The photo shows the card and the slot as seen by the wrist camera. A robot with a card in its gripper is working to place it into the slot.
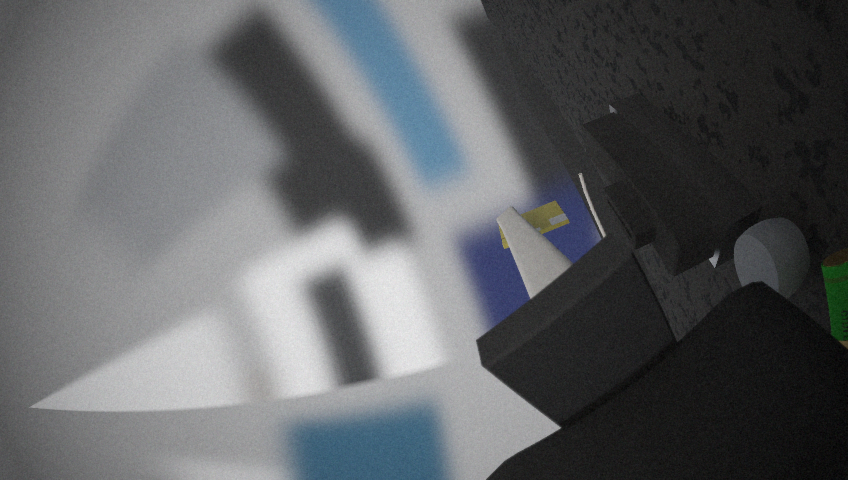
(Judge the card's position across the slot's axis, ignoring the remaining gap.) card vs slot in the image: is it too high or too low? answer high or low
high

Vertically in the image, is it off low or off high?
High

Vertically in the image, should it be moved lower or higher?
Lower

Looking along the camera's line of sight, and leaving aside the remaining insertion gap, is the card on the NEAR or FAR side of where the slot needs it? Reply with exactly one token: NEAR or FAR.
FAR
